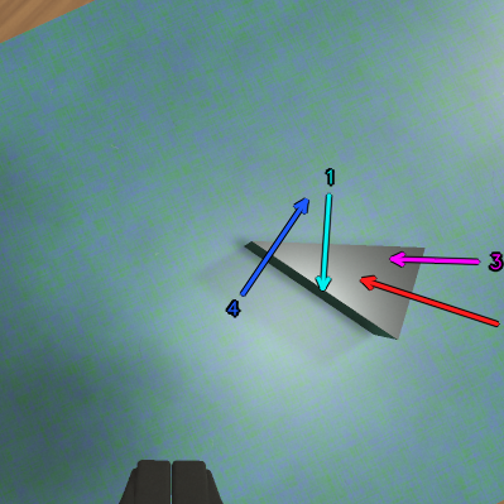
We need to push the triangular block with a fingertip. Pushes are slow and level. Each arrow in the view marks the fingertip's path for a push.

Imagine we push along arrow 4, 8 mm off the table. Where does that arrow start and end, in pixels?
From (242, 293) to (305, 200)

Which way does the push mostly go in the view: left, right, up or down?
up

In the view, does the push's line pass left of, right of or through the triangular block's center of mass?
Left of it

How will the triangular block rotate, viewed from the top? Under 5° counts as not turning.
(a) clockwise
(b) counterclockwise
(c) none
a
